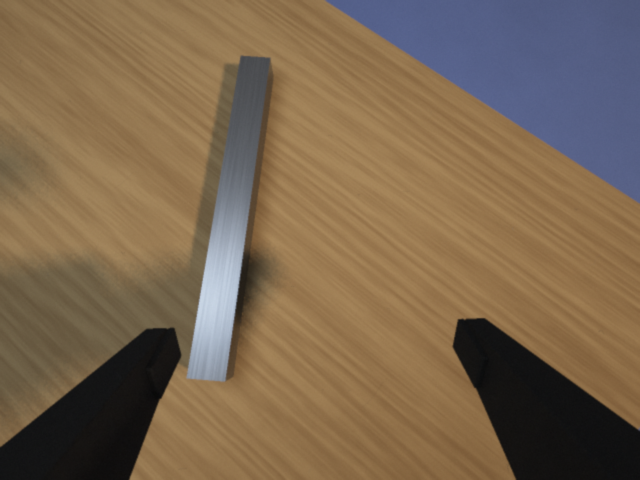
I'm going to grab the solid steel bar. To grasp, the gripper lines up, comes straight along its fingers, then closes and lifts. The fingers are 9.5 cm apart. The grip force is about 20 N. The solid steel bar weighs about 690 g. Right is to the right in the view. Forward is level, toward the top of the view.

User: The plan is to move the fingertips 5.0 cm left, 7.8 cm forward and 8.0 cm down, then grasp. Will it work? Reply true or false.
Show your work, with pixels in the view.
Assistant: Open fingertips: [162, 207] and [313, 203]
Their height above the table: 1.8 cm
Way in: clear.
The fingers overlap it by 0.7 cm from their tips.
Width at the pads: 2.2 cm
Once gripped, the pads press on it about 5° from head-on.
Weight: about 690 g
Center of mass: [237, 202]
The pads can hold that.
Answer: true
